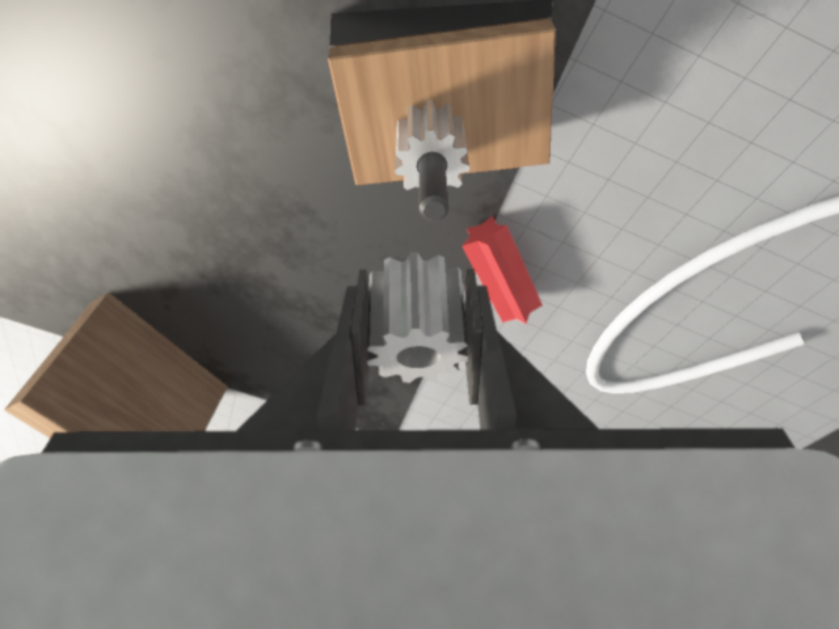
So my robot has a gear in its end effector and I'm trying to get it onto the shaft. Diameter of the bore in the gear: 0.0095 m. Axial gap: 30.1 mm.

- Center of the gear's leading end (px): [416, 283]
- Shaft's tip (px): [434, 211]
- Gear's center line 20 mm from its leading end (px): [417, 355]
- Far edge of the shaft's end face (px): [434, 219]
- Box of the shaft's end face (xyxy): [423, 201, 445, 220]
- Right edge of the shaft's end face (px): [445, 210]
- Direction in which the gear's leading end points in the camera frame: [-0.02, -0.82, 0.57]
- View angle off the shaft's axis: 35 degrees
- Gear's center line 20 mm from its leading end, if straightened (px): [416, 345]
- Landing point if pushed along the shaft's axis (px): [415, 211]
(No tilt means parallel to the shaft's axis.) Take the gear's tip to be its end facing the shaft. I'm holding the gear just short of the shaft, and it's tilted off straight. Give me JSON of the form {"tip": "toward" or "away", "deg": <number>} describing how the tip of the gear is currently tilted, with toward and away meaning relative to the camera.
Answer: {"tip": "toward", "deg": 11}
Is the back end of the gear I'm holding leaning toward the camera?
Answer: No.
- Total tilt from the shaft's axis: 11 degrees
